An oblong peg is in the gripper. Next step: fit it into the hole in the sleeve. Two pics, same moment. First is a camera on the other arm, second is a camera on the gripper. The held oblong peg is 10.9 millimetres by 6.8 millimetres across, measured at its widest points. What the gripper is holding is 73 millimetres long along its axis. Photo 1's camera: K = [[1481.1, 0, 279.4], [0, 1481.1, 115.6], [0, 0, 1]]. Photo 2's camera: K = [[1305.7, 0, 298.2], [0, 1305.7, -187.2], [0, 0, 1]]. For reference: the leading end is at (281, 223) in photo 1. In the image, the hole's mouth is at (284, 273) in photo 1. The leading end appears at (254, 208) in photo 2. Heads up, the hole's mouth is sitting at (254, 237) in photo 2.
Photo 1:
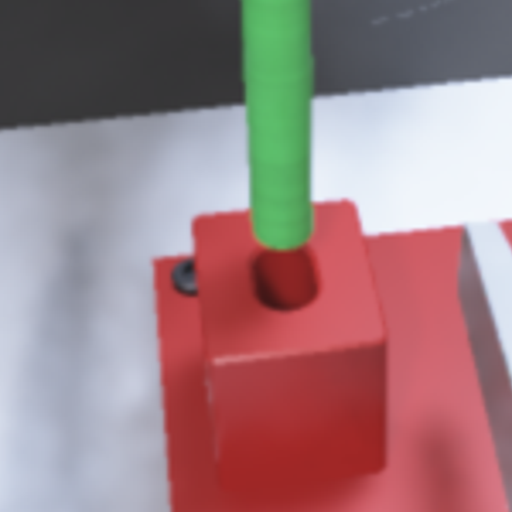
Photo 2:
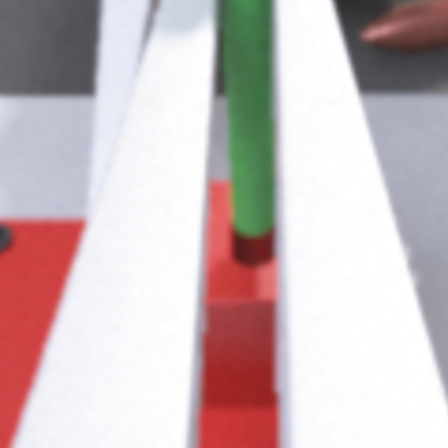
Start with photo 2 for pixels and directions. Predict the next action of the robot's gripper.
Tilt the oblong peg's back end 5° away from the camera, pivoting on its leading end. Shift the oblong peg 1.1 mm away from the camera. Then slide it straight in.
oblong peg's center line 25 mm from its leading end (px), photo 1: (276, 33)
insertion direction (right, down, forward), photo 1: [0.04, 0.78, 0.62]
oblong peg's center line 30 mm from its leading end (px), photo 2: (250, 59)
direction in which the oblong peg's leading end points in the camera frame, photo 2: [0.00, 0.84, 0.54]
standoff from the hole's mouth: 6.9 mm
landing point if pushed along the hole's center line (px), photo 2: (253, 242)
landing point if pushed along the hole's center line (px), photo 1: (283, 267)
